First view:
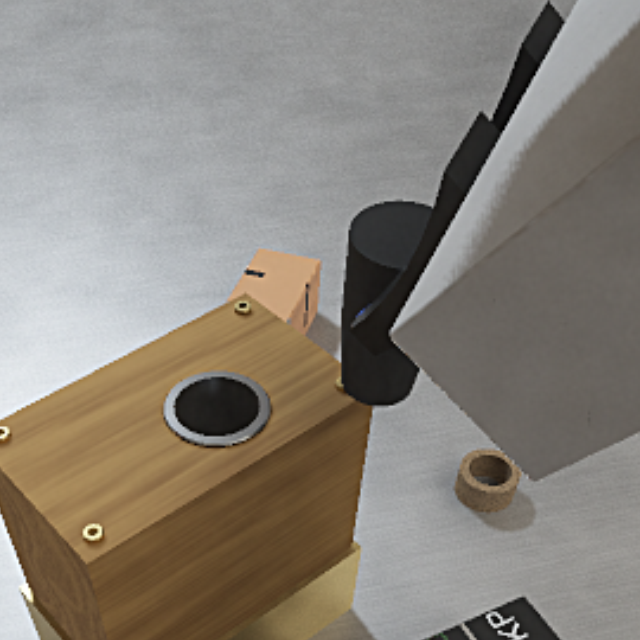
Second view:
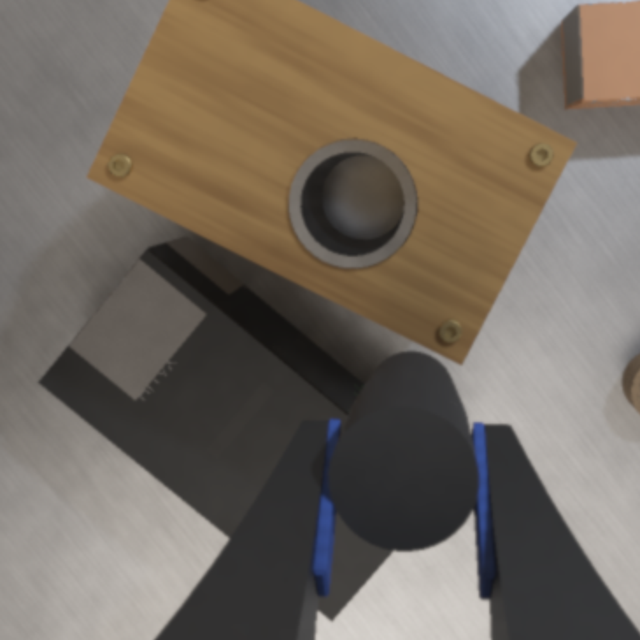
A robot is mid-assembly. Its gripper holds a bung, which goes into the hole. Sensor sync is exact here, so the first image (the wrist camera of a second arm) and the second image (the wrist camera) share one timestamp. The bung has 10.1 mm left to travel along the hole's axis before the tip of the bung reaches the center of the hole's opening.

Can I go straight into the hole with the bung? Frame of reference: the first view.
No. Swing the bung's tail end 3° away from the viewer, pivoting on its tip. Move the bung 37.7 mm to the left and 1.0 mm away from the viewer. Then push it straight in.
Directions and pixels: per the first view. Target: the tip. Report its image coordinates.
(377, 380)
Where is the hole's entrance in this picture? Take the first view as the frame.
(216, 405)
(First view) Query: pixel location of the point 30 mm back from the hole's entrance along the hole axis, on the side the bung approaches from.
(211, 298)
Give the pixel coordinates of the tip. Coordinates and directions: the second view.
(411, 393)
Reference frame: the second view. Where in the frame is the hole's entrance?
(352, 204)
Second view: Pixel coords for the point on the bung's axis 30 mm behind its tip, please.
(405, 458)
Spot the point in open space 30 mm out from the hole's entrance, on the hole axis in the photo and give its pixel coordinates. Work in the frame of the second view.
(338, 212)
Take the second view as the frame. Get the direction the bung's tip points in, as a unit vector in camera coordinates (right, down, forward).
[0.05, -0.11, 0.99]
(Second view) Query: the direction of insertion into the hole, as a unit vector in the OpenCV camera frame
[0.01, -0.07, 1.00]
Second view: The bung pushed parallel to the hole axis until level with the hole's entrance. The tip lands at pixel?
(411, 378)
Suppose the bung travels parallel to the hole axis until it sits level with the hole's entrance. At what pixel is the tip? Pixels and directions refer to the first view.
(371, 414)
